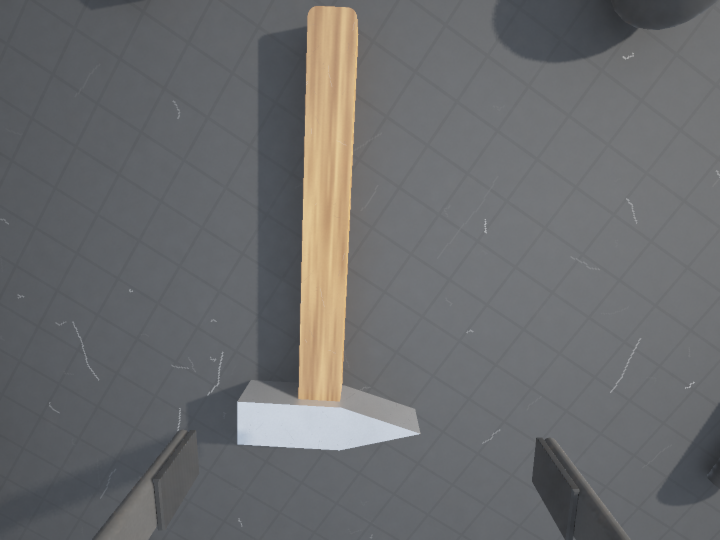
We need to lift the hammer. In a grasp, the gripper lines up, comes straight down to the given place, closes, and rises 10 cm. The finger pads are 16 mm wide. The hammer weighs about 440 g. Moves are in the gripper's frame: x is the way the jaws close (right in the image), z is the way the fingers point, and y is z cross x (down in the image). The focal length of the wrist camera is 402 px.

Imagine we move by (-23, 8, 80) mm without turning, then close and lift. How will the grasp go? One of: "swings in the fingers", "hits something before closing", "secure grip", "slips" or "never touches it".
never touches it

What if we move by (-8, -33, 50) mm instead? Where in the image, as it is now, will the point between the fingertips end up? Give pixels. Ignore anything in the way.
(348, 312)

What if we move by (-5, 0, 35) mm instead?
(352, 399)

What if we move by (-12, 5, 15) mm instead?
(331, 440)

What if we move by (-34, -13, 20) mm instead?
(273, 386)

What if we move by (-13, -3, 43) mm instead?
(335, 383)

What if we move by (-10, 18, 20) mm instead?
(339, 462)

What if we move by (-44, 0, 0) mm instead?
(228, 452)
